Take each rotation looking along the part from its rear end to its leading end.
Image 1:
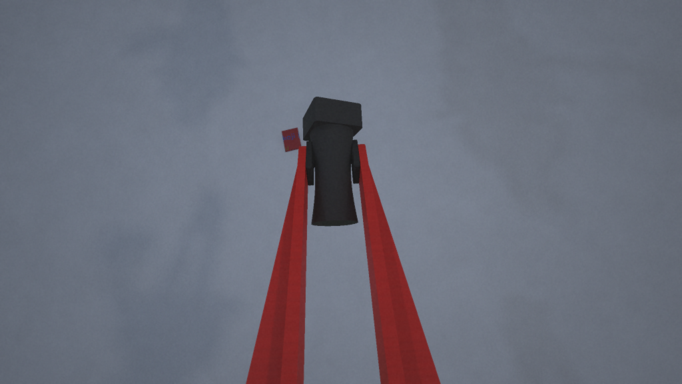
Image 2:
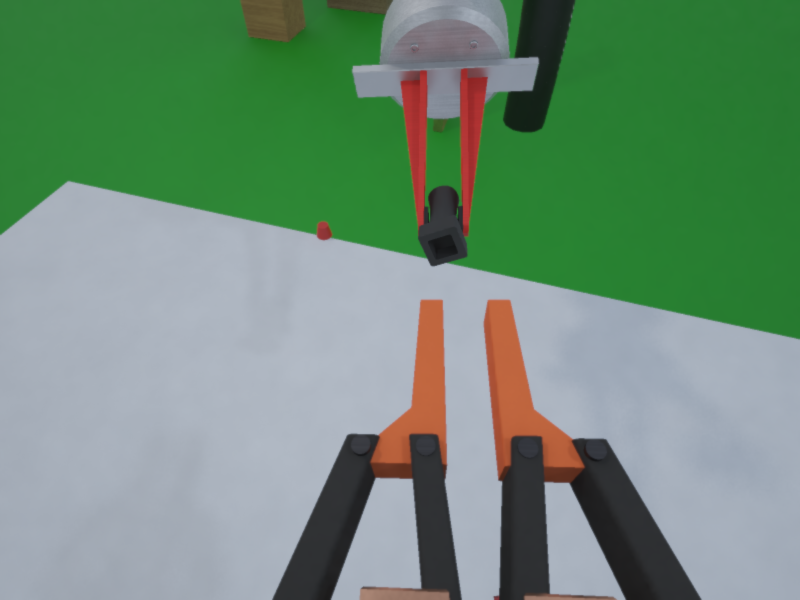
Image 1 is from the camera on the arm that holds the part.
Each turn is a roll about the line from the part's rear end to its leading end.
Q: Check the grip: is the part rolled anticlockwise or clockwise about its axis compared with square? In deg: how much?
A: 20° clockwise

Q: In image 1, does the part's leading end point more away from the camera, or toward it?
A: away

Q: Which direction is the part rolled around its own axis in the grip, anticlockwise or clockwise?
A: clockwise
